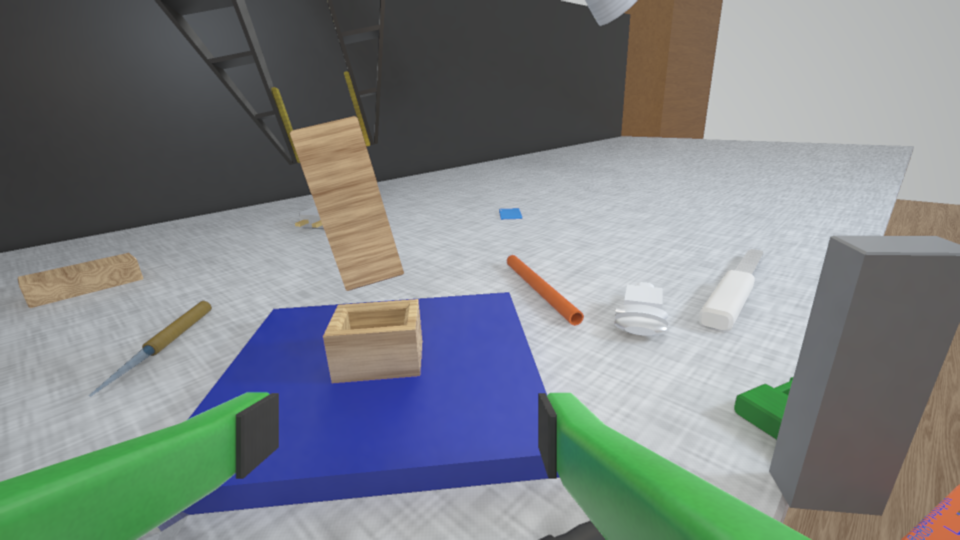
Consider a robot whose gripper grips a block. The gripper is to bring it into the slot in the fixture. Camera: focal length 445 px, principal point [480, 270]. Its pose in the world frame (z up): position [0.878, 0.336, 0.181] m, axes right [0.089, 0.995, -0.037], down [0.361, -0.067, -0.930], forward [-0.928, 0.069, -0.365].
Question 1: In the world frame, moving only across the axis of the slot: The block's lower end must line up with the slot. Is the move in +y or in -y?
-y
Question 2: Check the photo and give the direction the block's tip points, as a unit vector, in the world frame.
[0.05, 0.18, -0.98]
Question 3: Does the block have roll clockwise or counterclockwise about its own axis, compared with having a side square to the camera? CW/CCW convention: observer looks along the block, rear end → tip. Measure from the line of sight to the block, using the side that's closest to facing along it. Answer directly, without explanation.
clockwise
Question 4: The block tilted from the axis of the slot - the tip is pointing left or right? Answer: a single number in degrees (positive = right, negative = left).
10
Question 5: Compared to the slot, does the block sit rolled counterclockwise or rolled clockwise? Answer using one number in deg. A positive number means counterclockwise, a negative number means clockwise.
10
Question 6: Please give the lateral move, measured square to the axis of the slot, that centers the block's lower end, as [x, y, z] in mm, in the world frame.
[4.0, -2.4, 0.0]
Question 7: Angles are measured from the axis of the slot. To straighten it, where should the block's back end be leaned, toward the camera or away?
It should be leaned toward the camera.
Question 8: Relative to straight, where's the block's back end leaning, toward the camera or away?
It's leaning away from the camera.
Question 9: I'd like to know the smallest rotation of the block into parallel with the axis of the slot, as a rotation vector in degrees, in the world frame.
[-10, 3, 0]
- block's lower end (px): [375, 277]
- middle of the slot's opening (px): [374, 315]
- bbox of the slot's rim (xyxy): [339, 304, 406, 328]
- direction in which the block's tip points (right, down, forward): [0.22, 0.92, 0.33]
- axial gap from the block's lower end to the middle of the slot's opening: 18 mm
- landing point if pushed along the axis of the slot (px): [380, 311]
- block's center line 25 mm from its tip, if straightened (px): [368, 227]
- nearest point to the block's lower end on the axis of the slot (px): [369, 281]
